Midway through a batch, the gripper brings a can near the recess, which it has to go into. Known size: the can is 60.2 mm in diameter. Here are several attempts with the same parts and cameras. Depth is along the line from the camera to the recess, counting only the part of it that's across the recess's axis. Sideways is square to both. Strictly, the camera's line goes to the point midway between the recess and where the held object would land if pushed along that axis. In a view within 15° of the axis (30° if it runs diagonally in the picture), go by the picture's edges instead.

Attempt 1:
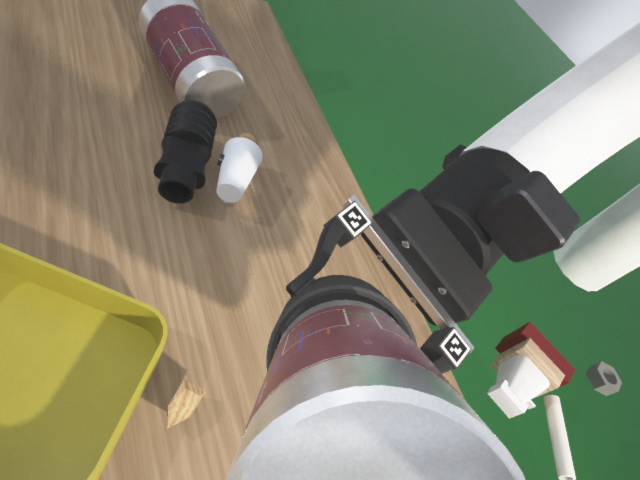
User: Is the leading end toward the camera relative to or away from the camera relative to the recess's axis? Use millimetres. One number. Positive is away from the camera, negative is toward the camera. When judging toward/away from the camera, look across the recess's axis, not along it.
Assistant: 0.0
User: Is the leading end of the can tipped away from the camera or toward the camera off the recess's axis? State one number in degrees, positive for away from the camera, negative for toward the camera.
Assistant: 0.0
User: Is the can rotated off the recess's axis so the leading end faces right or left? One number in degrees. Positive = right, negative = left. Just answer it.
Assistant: 0.0
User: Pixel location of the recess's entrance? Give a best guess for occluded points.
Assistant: (342, 361)
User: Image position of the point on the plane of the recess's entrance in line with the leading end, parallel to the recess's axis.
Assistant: (342, 361)
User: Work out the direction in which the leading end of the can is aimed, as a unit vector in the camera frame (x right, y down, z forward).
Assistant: [0.00, -0.01, 1.00]

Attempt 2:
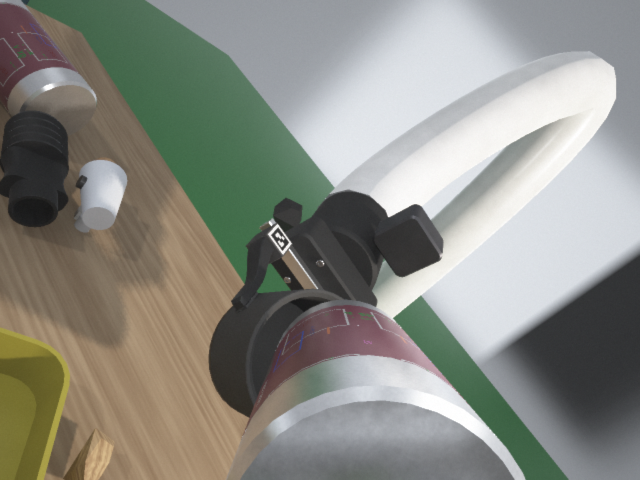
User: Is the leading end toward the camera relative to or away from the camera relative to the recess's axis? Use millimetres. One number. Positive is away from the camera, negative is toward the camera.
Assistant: -0.1
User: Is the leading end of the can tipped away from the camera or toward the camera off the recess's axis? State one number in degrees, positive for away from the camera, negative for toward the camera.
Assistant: 29.1
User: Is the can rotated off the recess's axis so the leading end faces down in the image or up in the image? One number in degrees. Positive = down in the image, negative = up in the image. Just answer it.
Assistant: -16.0
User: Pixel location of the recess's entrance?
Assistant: (314, 362)
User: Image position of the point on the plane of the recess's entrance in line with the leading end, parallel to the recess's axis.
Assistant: (313, 363)
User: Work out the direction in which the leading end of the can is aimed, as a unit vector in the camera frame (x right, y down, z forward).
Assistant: [0.00, -0.01, 1.00]

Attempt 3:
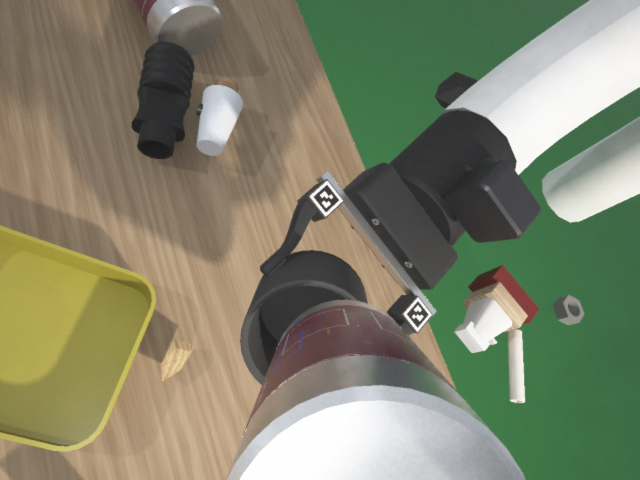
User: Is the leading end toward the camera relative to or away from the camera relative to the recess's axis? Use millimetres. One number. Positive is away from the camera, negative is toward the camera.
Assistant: -7.8
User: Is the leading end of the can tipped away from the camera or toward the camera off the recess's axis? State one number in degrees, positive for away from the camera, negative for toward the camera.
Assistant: 14.5
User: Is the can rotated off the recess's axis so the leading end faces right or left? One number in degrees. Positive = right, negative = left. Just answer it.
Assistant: -0.6
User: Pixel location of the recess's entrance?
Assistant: (307, 343)
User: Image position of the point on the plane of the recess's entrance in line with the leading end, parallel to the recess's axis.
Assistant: (341, 330)
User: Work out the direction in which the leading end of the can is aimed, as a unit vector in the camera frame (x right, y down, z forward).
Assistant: [0.00, -0.01, 1.00]

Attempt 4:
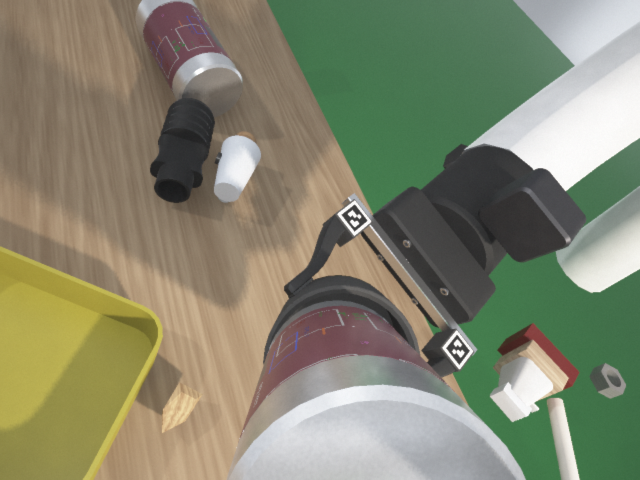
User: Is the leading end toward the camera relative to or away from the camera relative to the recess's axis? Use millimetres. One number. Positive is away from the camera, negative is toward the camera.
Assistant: 0.5
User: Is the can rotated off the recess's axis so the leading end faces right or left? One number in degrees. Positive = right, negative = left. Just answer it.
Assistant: -1.9
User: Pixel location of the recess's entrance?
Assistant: (342, 364)
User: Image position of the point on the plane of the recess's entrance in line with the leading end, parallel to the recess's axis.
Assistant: (335, 366)
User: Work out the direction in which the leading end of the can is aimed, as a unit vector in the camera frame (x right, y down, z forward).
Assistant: [-0.03, -0.01, 1.00]

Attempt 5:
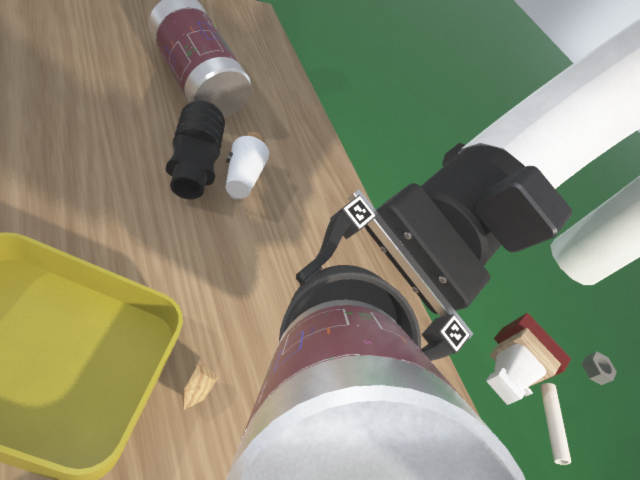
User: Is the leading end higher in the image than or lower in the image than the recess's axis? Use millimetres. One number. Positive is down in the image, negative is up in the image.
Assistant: 4.7
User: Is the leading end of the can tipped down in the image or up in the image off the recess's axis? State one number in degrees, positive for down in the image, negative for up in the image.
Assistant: 0.0
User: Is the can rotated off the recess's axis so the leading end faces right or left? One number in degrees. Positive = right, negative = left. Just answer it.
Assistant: 0.0
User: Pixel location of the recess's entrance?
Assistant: (350, 343)
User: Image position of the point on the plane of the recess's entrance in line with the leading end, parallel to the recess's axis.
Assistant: (341, 352)
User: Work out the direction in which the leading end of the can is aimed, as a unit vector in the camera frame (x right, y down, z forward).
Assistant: [0.00, -0.01, 1.00]

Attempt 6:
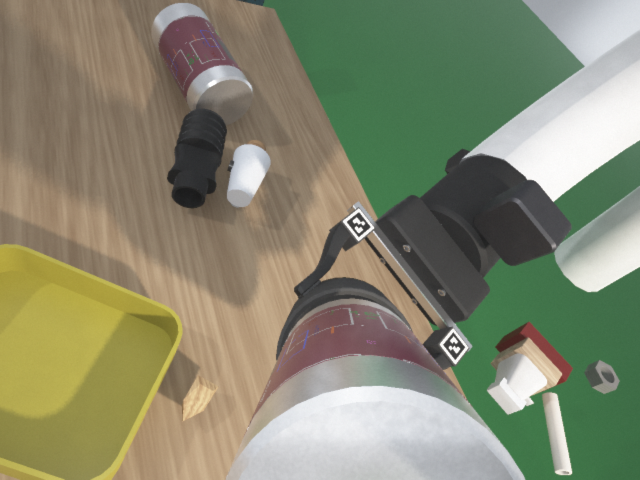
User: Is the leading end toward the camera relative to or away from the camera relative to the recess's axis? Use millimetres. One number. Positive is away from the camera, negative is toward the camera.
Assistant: -3.3
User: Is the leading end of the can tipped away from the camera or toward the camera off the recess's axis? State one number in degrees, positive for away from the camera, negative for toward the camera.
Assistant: 0.0
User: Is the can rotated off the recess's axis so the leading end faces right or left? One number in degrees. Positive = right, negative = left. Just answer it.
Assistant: 0.9
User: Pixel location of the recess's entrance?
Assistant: (347, 358)
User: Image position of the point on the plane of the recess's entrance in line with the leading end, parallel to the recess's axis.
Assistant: (347, 351)
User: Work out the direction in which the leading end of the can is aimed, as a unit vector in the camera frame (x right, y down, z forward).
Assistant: [0.03, -0.02, 1.00]

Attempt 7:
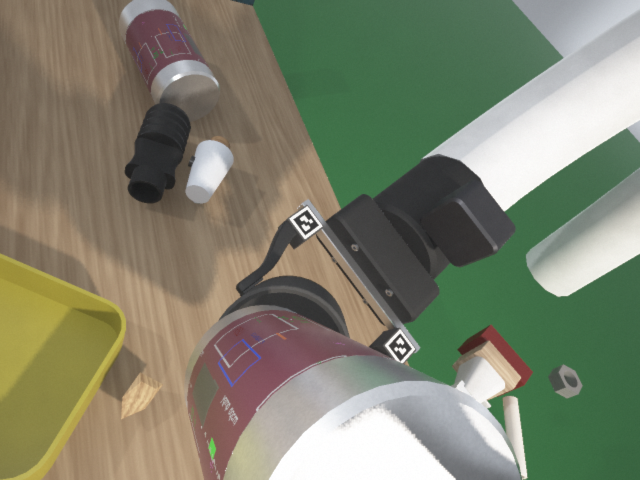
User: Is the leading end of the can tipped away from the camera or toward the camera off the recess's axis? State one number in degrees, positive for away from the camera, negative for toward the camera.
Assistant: 8.7
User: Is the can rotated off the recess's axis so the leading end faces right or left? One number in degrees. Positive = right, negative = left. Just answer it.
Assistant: -19.7
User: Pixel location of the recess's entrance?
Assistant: (280, 357)
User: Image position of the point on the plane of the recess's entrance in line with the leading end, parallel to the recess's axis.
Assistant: (268, 357)
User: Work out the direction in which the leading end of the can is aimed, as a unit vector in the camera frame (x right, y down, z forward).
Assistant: [-0.36, 0.00, 0.93]
